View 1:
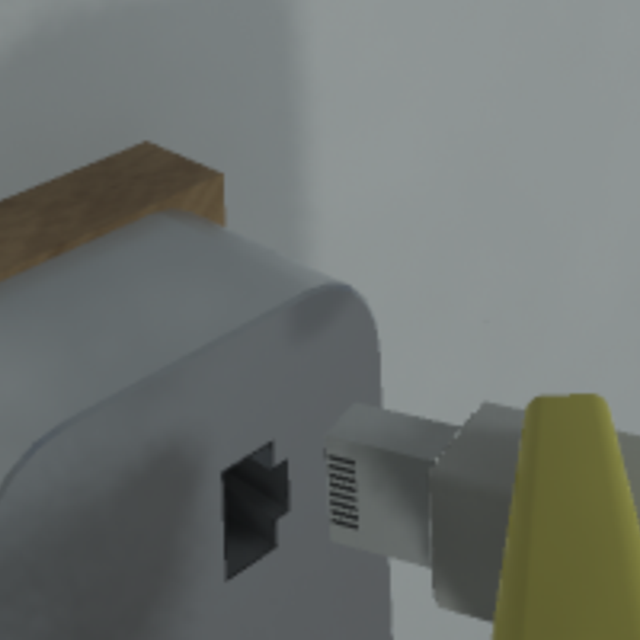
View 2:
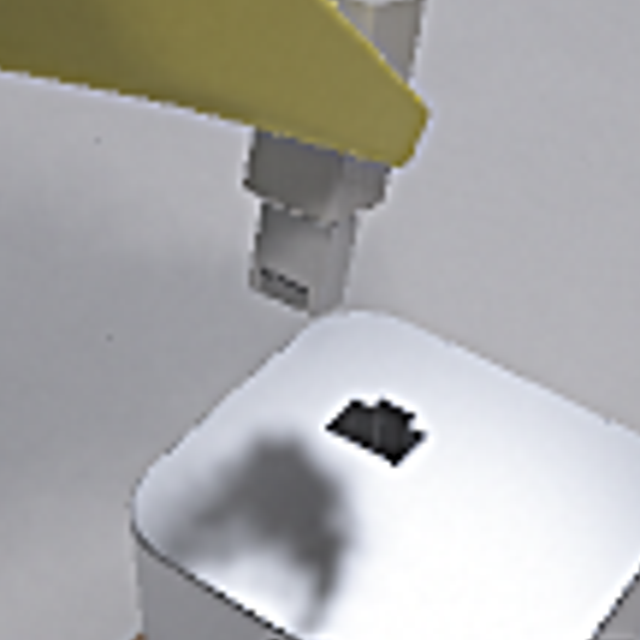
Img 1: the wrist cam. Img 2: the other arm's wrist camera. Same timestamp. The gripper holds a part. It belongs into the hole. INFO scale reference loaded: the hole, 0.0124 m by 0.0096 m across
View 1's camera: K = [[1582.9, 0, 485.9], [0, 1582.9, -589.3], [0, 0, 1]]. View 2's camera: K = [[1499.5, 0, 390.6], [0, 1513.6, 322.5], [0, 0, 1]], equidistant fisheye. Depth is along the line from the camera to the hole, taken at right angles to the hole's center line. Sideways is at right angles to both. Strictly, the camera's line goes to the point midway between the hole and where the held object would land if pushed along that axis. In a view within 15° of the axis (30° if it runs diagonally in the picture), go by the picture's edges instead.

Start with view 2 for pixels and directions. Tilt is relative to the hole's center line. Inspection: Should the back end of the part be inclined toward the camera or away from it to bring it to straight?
The back end should be inclined 15° toward the camera.
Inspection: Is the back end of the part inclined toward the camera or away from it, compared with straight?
The back end is inclined 15° away from the camera.
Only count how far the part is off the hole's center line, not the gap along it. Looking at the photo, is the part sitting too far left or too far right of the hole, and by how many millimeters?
Too far left, 12 mm
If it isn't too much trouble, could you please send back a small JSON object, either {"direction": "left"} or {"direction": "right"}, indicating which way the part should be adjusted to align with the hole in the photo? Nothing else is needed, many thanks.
{"direction": "right"}
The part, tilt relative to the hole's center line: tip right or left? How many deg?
Left, 9 deg
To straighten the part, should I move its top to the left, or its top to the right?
Top to the left
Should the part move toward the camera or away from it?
toward
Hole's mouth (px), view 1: [249, 509]
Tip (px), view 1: [341, 469]
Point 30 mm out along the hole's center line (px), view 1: [421, 621]
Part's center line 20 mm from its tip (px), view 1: [499, 510]
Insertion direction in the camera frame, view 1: [-0.73, 0.06, 0.68]
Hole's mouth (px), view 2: [375, 431]
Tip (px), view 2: [294, 296]
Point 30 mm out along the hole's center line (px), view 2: [385, 270]
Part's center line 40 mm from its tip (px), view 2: [348, 19]
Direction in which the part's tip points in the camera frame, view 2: [-0.20, 0.88, 0.44]
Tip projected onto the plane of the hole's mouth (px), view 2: [293, 400]
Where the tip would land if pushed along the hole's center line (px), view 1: [232, 406]
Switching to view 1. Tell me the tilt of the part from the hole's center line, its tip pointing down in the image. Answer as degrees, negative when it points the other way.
12
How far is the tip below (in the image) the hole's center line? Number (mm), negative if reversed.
-8
